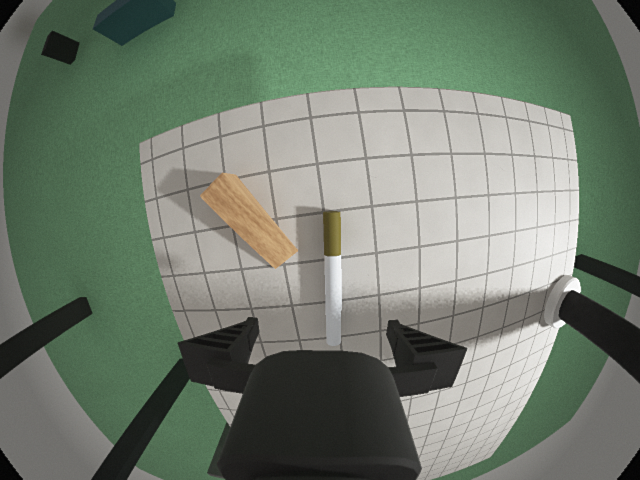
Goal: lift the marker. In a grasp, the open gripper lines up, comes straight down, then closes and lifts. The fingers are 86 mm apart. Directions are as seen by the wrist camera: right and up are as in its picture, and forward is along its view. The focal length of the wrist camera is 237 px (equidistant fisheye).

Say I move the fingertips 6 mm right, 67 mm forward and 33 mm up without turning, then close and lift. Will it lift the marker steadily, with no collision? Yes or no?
No
